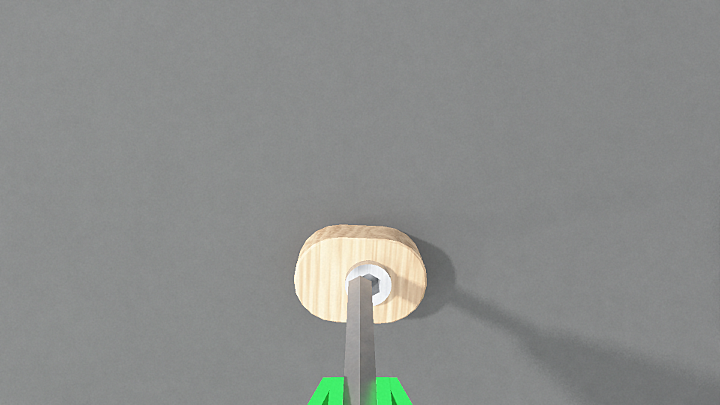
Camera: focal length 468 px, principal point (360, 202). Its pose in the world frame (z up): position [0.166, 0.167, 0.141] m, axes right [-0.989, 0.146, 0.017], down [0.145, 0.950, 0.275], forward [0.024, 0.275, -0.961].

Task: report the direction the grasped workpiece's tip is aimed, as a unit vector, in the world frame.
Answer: [-0.03, -0.07, -1.00]
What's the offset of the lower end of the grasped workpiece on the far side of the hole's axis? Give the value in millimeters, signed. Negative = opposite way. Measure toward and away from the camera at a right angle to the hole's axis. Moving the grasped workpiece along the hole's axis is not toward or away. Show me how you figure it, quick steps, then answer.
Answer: Tip at (359, 286), hole at (368, 285)
Gap along the axis ≈ 7.3 mm
Pushed straight in, it lands at (359, 273)
Its miss has a component of 12.7 px nearer to the camera
Scale that way ≈ 3.61 px/mm
Offset = 12.7 / 3.61 = 3.5 mm
=> -3.5
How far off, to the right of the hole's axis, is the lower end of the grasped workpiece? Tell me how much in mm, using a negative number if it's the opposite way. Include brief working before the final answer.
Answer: Tip at (359, 286), hole at (368, 285)
Gap along the axis ≈ 7.3 mm
Pushed straight in, it lands at (359, 273)
Its miss has a component of 8.0 px to the left
Scale that way ≈ 3.94 px/mm
Offset = 8.0 / 3.94 = 2.0 mm
=> -2.0
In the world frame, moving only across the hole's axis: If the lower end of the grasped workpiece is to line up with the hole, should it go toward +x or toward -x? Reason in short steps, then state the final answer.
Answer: Move to the right ≈ 2.0 mm, along [-1.00, 0.09, 0.00]
Move further from the camera ≈ 3.5 mm, along [0.09, 1.00, 0.00]
x: 2.0 × -1.0 + 3.5 × 0.09 = -1.7 mm
=> -x
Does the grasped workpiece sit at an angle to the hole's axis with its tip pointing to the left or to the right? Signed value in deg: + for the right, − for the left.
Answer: 1
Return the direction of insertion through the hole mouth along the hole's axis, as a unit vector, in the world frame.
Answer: [0.00, 0.00, -1.00]
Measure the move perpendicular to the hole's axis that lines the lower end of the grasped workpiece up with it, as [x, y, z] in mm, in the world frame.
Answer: [-1.7, 3.7, 0.0]
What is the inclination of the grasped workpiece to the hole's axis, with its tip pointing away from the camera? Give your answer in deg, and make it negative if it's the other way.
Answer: -4
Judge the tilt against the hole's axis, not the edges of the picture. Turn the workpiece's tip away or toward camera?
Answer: away
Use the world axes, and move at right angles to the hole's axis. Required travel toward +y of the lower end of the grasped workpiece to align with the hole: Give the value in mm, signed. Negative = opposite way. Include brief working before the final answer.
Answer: Move to the right ≈ 2.0 mm, along [-1.00, 0.09, 0.00]
Move further from the camera ≈ 3.5 mm, along [0.09, 1.00, 0.00]
y: 2.0 × 0.09 + 3.5 × 1.0 = 3.7 mm
=> 3.7
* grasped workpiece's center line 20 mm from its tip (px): (359, 338)
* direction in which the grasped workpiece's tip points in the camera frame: [0.00, -0.34, 0.94]
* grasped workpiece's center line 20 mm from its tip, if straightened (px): (361, 332)
